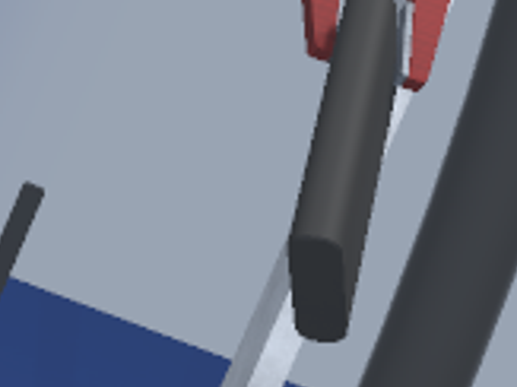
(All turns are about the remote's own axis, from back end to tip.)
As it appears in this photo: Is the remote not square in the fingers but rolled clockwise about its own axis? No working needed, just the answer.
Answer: No
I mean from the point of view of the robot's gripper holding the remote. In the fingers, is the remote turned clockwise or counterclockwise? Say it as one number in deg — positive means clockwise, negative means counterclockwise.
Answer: 26
